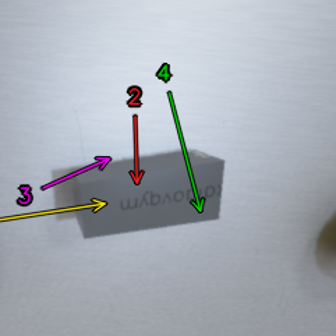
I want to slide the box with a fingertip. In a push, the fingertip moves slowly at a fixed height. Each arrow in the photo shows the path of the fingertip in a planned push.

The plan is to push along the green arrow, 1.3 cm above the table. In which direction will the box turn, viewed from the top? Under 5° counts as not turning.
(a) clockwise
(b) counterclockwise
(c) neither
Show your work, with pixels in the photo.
The push goes from (169, 92) to (200, 211).
In the photo, it goes mostly down.
The center of mass is at (140, 192). Projected to the push's height, it's at (137, 189).
The push's line passes right of the center of mass.
Pushing down, right of the center of mass, turns it clockwise.
Answer: a
